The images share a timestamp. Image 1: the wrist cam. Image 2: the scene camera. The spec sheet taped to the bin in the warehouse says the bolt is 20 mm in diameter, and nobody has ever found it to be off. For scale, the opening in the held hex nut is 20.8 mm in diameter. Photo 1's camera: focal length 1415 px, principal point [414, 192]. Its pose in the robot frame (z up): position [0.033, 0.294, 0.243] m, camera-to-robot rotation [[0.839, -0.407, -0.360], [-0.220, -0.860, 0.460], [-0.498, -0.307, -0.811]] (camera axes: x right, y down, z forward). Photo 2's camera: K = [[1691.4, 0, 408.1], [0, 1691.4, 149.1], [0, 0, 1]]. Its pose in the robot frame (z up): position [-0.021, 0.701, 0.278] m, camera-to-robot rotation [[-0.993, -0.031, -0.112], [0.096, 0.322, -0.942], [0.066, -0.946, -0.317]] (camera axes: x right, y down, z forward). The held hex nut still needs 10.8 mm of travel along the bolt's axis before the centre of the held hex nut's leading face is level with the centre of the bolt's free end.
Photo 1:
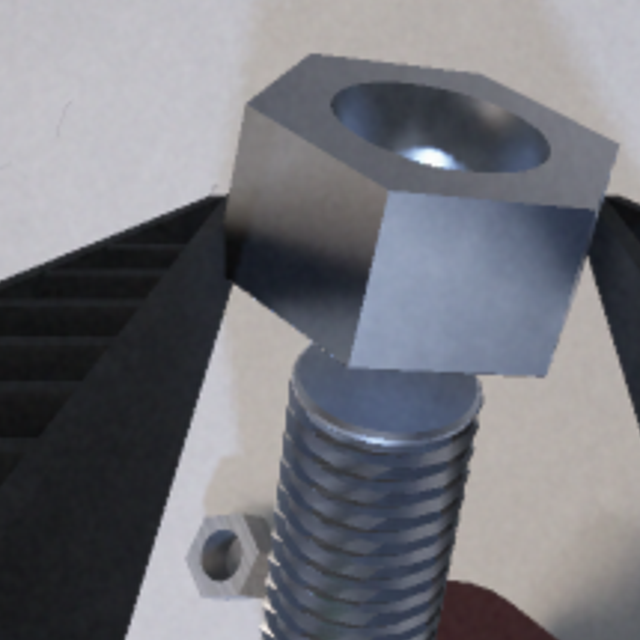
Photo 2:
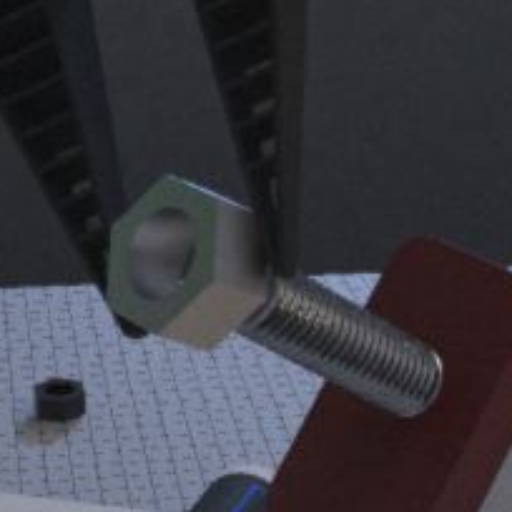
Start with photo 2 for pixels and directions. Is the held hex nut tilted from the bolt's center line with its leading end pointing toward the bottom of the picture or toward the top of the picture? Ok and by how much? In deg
up, 7 deg
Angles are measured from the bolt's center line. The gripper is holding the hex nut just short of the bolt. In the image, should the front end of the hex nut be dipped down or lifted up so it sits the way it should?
down
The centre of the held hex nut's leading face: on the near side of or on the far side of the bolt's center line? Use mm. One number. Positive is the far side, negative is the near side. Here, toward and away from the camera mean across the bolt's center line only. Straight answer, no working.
0.0
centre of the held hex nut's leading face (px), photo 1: [402, 285]
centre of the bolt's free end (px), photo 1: [388, 376]
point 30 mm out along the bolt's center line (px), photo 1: [429, 106]
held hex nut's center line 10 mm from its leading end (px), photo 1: [424, 192]
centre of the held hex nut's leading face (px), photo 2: [214, 272]
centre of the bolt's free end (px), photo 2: [244, 288]
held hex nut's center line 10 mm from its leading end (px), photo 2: [183, 261]
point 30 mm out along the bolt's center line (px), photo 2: [158, 240]
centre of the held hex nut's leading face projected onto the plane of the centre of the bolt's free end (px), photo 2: [244, 288]
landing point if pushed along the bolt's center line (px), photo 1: [388, 376]
